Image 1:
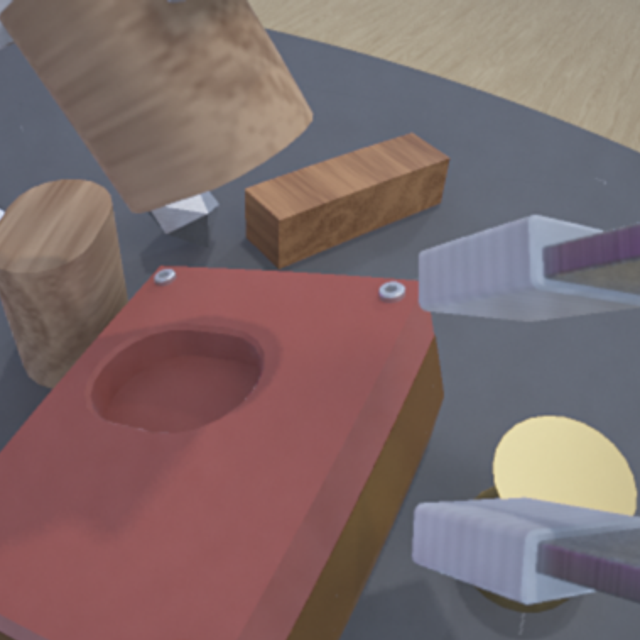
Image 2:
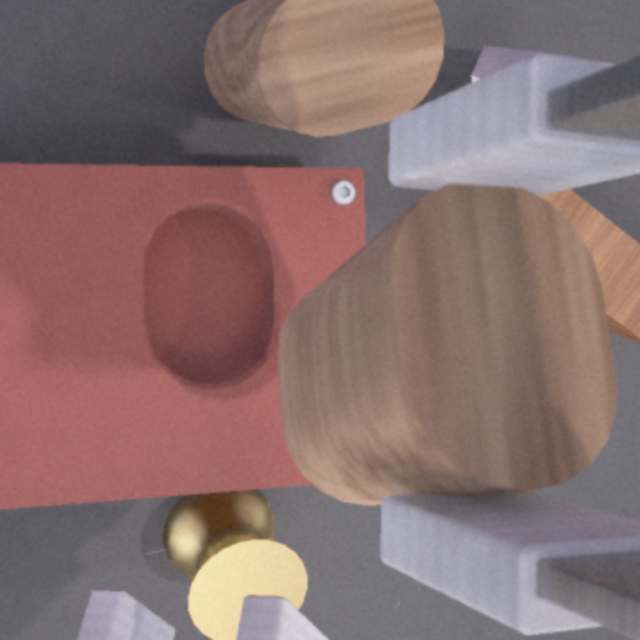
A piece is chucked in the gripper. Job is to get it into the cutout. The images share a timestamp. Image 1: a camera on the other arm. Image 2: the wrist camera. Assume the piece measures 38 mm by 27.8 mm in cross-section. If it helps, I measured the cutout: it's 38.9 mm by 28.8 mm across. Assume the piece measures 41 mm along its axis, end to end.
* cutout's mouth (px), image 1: [170, 373]
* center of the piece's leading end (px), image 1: [217, 160]
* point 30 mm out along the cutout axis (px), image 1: [113, 252]
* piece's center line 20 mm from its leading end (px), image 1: [155, 62]
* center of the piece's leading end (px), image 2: [358, 389]
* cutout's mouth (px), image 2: [211, 293]
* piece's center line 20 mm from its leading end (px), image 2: [417, 364]
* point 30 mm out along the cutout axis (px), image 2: [255, 286]
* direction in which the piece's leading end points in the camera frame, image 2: [-0.20, 0.24, 0.95]
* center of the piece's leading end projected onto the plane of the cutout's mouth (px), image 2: [277, 376]
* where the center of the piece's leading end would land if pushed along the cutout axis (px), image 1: [278, 336]

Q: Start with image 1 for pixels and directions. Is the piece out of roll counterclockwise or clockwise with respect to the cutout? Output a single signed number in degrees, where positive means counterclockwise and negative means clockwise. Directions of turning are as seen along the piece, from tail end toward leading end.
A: -3

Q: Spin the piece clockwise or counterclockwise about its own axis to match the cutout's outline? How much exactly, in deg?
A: counterclockwise, 3°

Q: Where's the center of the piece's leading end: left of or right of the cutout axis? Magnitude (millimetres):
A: right, 23.1 mm

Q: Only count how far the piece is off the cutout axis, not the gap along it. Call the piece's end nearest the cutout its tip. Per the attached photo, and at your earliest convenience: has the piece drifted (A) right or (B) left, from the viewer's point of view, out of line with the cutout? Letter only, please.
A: A

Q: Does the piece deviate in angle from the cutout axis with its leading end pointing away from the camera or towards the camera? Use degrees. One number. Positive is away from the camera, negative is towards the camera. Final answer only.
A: -10

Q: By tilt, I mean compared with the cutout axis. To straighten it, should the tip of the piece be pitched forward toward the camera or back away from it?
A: The tip should be pitched back away from the camera.

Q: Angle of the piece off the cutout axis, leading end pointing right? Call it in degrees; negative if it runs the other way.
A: 11
